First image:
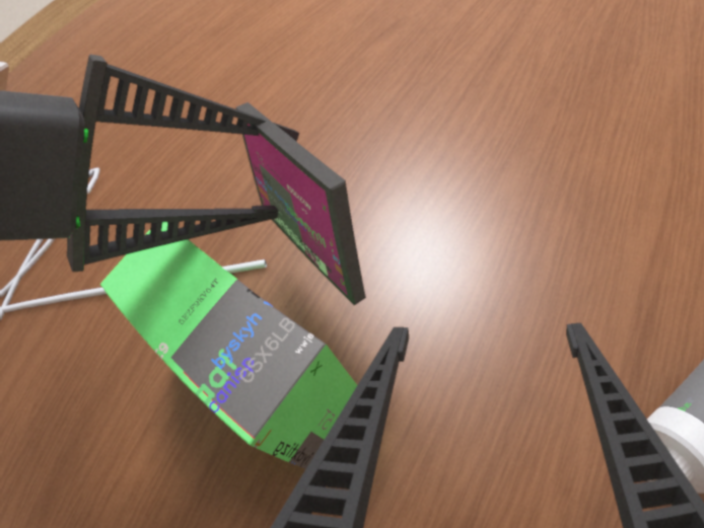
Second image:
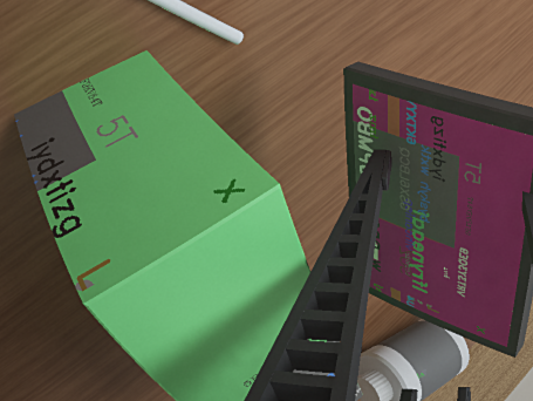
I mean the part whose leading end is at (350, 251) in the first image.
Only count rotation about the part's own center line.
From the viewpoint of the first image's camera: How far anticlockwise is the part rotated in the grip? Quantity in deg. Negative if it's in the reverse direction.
31
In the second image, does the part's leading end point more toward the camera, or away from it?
away
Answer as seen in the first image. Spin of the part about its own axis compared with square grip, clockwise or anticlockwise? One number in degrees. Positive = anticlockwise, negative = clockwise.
31
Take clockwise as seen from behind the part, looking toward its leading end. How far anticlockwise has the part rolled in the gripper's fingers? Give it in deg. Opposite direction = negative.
-31
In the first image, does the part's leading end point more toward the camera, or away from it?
toward
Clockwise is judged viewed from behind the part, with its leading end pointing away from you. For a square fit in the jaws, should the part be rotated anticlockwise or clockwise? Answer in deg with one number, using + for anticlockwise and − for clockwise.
31
